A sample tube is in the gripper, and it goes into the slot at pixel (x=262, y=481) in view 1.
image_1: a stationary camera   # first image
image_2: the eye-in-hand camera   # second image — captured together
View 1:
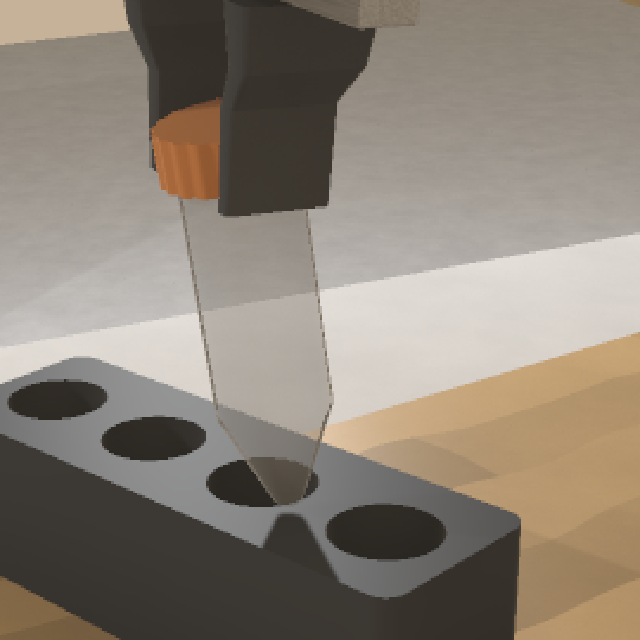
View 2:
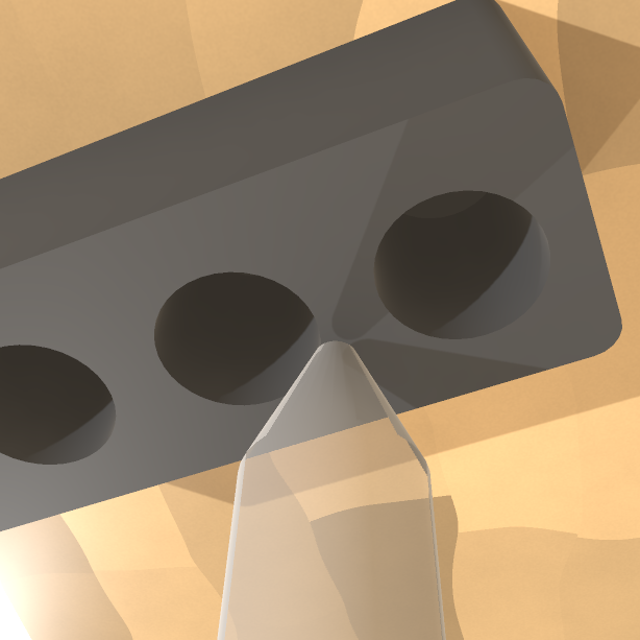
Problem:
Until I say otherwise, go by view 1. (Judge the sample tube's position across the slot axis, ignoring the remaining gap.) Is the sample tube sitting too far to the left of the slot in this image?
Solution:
No

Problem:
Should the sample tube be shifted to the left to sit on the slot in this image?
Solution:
Yes

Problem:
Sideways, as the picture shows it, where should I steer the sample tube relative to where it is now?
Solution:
Further left

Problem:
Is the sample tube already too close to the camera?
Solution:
Yes

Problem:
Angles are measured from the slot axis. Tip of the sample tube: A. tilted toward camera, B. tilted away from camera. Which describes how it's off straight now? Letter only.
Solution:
B

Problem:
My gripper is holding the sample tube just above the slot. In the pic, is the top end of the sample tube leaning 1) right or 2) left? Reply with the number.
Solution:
2
